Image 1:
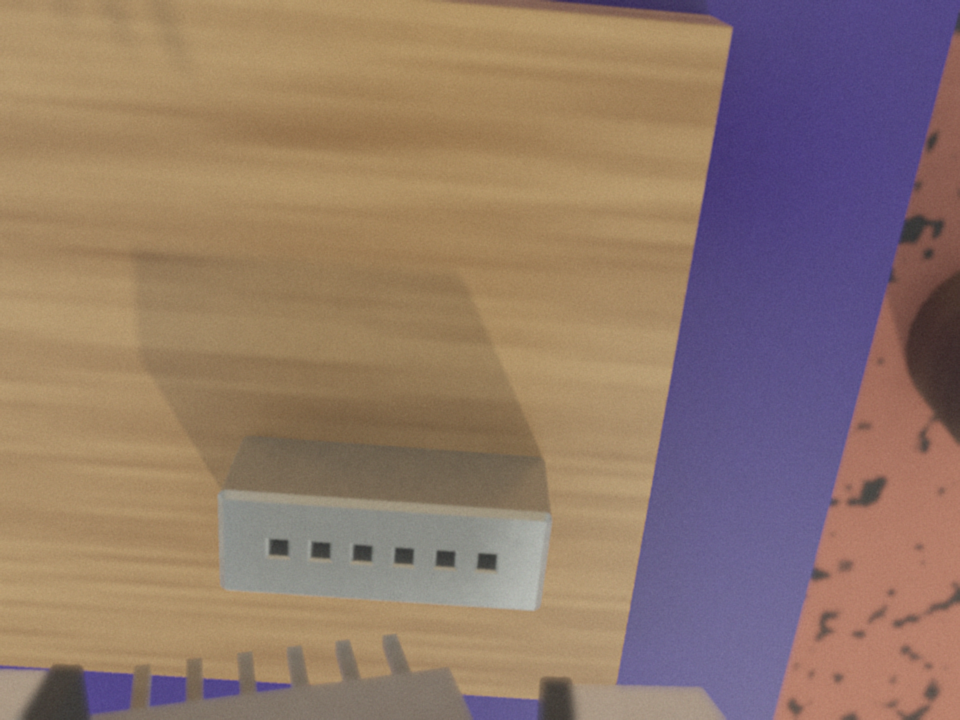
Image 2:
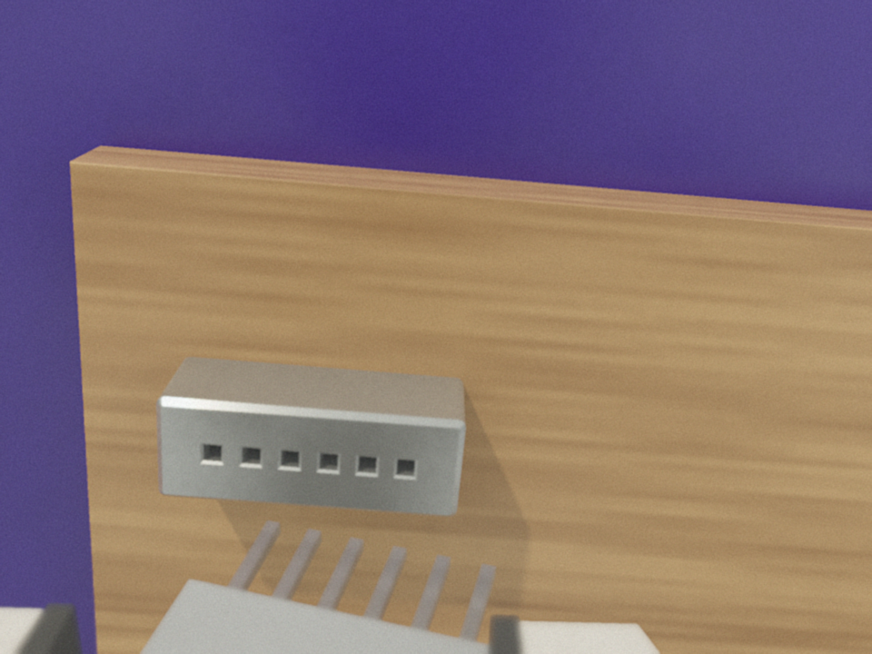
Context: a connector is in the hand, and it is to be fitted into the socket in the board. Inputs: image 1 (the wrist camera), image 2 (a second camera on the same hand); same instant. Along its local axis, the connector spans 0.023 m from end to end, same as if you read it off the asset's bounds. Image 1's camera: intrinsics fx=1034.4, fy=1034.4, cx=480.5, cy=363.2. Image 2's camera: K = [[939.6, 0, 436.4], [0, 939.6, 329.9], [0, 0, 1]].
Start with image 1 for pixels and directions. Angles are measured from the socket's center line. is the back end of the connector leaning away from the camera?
no

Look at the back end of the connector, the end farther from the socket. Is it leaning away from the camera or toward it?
Toward it

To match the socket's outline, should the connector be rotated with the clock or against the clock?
with

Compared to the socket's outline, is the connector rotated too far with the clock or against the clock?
against

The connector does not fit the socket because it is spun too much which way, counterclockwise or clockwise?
counterclockwise

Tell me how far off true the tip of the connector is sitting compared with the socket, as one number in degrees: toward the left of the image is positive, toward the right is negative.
12°

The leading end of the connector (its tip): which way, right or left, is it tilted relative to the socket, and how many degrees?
Left, 12°

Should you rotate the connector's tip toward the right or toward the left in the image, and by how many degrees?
Toward the right, 12°

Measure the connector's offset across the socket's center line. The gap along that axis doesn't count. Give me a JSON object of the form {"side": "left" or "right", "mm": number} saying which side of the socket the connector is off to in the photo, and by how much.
{"side": "left", "mm": 5.1}

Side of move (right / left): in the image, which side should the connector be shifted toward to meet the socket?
Right
